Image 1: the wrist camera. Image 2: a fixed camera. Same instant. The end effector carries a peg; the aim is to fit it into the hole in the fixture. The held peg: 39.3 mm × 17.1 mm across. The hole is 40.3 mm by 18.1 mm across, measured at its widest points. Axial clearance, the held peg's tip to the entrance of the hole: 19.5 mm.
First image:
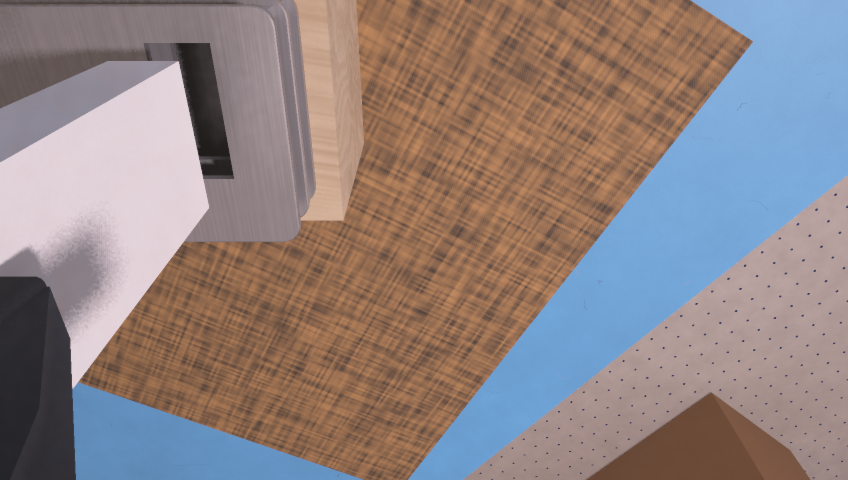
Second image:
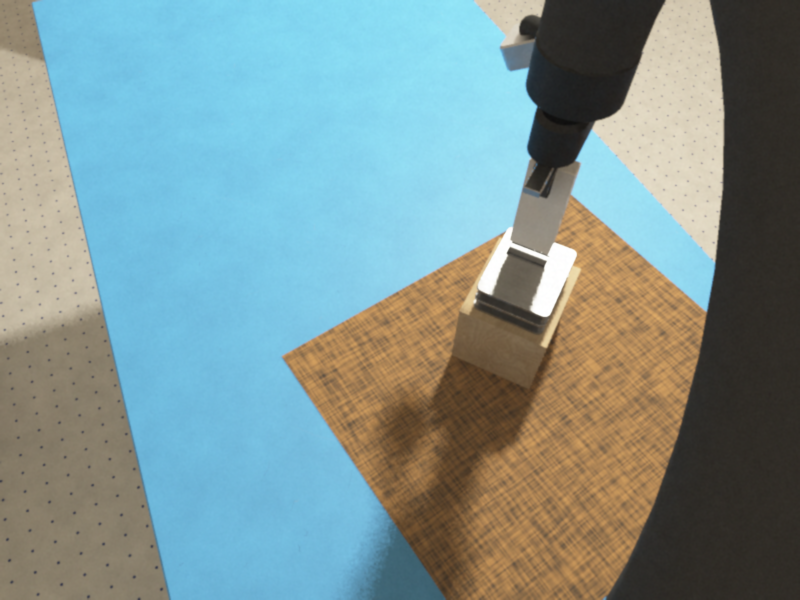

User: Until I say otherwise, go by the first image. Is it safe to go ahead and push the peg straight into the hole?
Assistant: Yes. It's lined up and straight, so guide it straight in.

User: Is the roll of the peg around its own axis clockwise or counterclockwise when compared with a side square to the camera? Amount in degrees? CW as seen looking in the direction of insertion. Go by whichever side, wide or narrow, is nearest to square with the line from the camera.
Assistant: clockwise, 36 deg
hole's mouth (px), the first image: [191, 115]
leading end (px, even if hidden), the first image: [163, 137]
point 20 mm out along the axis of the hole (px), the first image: [164, 138]
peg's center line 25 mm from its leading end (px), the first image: [118, 175]
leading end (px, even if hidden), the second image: [531, 242]
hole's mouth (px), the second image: [527, 255]
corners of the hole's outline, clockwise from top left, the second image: [511, 241], [550, 256], [544, 269], [505, 254]
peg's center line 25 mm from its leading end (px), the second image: [536, 225]
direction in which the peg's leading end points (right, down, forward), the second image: [-0.01, 0.56, 0.83]
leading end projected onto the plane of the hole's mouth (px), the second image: [527, 255]
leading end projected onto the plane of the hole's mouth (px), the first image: [190, 115]

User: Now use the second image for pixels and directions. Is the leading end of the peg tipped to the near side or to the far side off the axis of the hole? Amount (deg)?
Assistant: 0 deg
